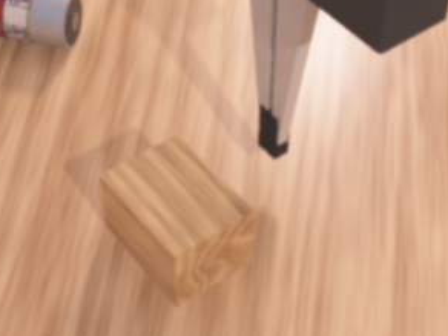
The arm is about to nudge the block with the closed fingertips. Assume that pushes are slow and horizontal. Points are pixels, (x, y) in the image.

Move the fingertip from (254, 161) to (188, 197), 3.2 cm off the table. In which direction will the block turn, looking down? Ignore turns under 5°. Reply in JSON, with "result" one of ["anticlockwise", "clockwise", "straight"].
{"result": "straight"}
